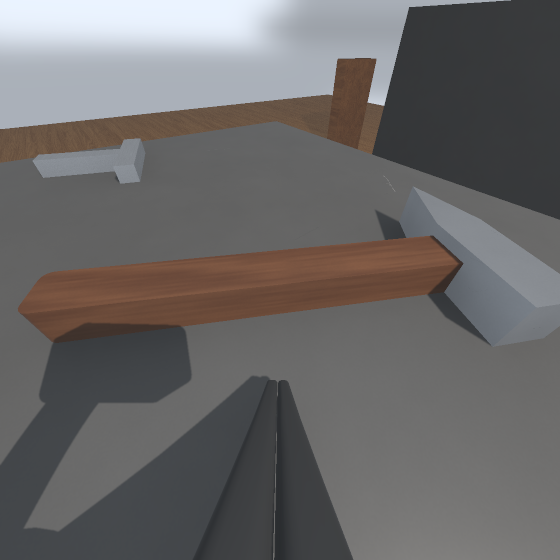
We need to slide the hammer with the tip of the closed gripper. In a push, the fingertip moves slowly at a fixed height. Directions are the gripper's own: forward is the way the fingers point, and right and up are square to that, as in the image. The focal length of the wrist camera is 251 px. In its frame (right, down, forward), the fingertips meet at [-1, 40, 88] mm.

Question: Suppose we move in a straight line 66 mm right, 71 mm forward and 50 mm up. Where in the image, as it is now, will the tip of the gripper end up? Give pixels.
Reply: [390, 249]

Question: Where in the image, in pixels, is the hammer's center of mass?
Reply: [447, 262]

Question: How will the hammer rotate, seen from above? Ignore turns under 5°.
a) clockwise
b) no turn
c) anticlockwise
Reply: a
